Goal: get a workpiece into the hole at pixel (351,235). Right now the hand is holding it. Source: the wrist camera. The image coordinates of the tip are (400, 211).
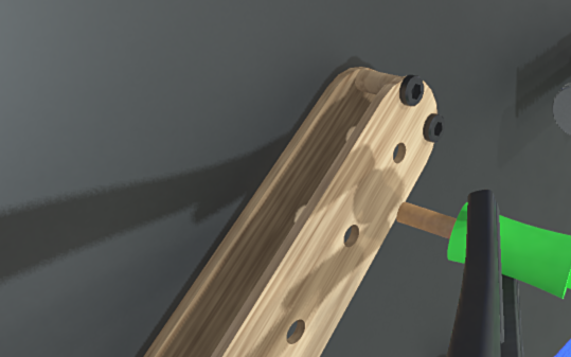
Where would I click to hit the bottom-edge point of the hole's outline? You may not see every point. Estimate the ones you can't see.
(347, 247)
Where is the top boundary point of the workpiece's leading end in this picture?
(404, 201)
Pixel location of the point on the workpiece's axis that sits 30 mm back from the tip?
(544, 259)
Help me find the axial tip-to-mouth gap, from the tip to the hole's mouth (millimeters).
8.8 mm
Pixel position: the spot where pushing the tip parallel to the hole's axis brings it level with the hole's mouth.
(366, 200)
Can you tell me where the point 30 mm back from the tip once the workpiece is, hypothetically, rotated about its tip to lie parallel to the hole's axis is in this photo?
(537, 255)
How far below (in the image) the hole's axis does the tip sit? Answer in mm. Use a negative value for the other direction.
-7.7
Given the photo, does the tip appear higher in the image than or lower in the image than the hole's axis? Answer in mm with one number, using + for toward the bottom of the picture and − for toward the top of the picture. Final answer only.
-7.7
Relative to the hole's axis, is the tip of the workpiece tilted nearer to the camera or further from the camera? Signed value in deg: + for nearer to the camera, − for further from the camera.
13.9
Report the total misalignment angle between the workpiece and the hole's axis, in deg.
13.9 degrees
